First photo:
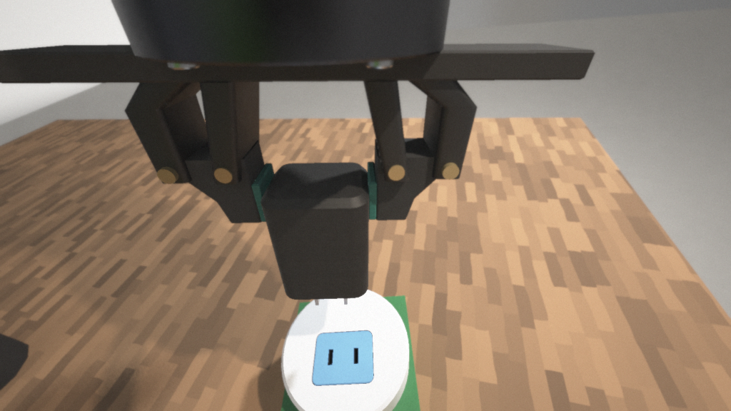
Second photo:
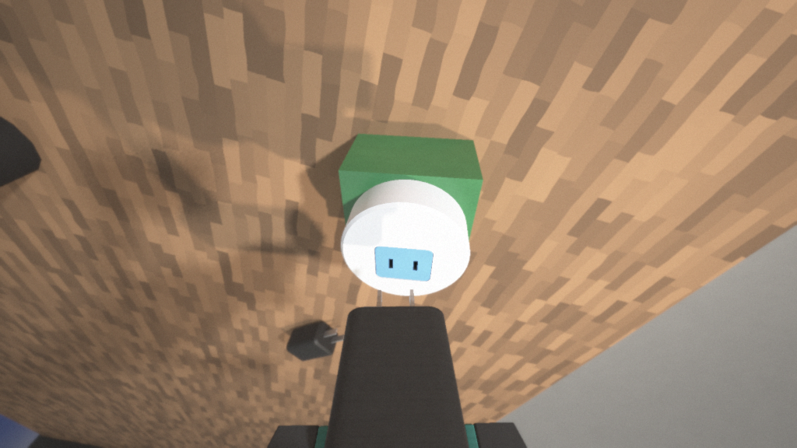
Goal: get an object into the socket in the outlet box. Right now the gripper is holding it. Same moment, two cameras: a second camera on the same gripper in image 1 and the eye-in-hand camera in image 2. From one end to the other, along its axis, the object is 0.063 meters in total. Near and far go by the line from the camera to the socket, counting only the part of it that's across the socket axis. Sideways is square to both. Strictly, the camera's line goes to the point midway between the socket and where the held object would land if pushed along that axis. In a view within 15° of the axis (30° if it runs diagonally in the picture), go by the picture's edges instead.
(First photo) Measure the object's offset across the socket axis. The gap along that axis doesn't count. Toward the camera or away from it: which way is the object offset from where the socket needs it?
Away
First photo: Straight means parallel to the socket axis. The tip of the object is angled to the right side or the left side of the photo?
It is angled to the left side.
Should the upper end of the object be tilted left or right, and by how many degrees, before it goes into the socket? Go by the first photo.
Left, 10 degrees
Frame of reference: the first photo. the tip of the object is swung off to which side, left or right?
left
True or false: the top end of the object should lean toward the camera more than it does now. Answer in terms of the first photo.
True
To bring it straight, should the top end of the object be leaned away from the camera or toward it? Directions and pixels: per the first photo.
Lean it 5 degrees toward the camera.
